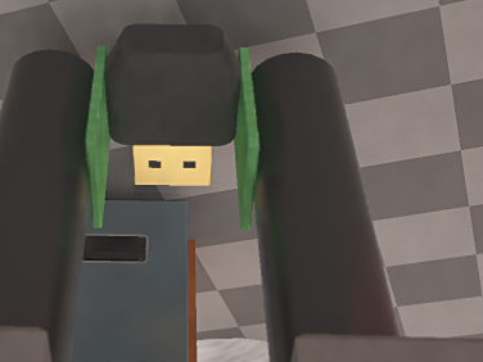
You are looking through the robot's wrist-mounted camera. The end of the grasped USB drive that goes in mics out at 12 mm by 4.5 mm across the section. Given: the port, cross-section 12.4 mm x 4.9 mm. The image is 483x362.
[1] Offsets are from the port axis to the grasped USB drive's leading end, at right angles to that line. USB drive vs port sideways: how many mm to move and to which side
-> 11 mm, left
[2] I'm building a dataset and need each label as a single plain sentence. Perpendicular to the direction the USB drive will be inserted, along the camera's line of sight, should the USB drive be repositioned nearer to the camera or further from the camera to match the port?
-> It should be repositioned further from the camera.
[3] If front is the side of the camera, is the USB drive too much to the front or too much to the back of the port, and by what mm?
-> Too much to the front, 2 mm.
